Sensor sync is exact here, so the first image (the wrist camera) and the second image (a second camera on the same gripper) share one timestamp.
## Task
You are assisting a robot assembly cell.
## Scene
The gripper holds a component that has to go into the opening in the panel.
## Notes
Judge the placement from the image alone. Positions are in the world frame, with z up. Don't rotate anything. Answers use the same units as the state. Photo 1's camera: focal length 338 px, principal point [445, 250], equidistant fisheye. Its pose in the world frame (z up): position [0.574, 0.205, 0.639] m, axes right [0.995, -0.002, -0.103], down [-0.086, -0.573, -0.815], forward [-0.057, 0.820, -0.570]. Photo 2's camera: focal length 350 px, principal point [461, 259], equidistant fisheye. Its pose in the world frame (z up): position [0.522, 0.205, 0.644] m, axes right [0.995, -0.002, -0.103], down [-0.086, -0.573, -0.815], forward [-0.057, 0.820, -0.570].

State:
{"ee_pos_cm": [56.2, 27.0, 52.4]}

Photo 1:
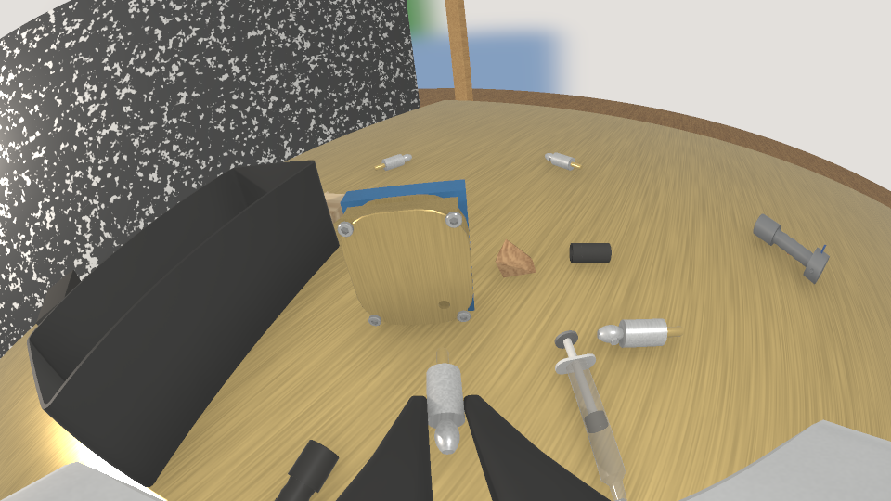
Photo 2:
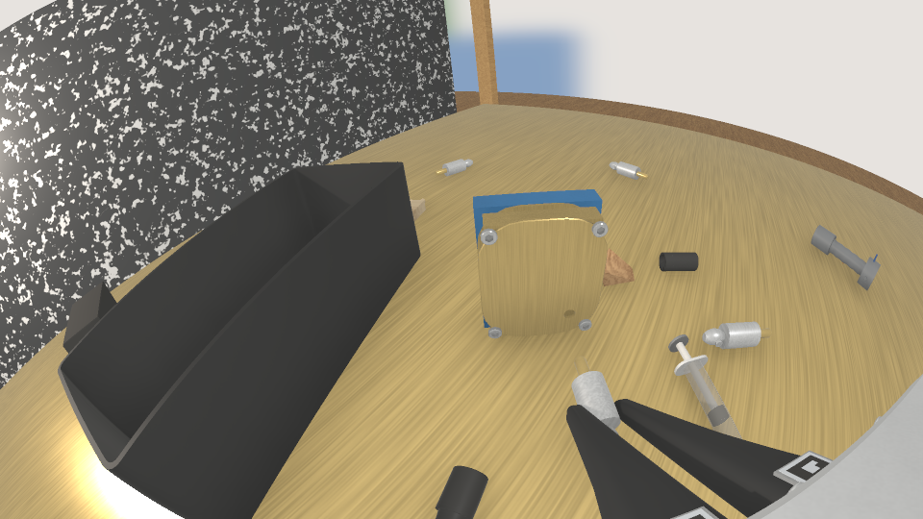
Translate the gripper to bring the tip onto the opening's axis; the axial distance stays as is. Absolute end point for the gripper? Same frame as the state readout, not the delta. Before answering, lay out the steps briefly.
Now at [56.2, 27.0, 52.4]
Move by [0.1, 0.0, 0.3]
x: 56.2 + 0.1 = 56.3
y: 27.0 + 0.0 = 27.0
z: 52.4 + 0.3 = 52.7
Final answer: [56.3, 27.0, 52.7]
